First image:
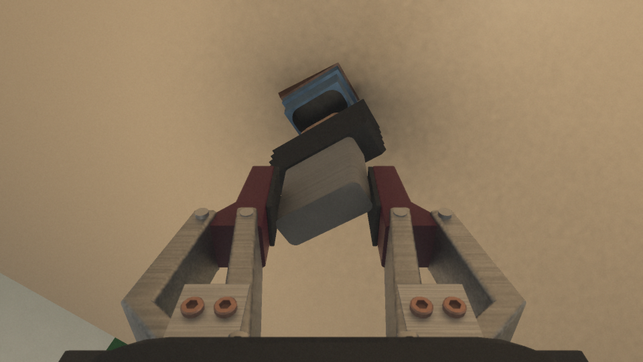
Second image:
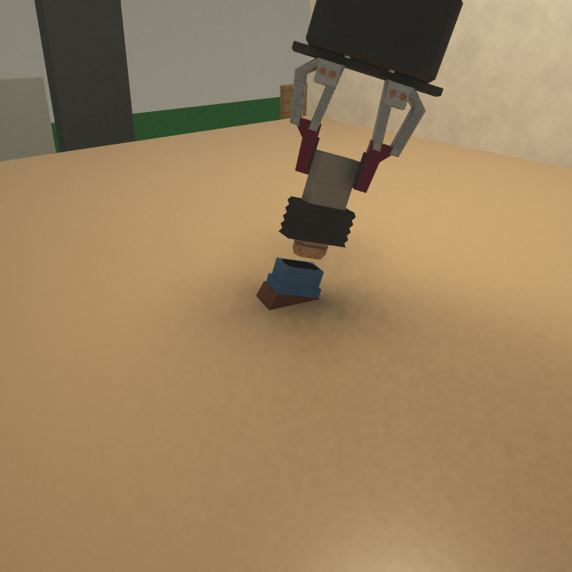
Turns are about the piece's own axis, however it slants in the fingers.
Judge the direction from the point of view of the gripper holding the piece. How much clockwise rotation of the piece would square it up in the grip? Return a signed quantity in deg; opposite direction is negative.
31
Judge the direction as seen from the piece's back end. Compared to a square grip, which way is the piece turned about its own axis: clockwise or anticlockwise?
Anticlockwise
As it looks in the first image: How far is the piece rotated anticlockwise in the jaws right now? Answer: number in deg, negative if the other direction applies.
31
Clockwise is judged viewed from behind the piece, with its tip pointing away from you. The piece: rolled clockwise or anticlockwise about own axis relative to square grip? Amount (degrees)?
31 deg anticlockwise
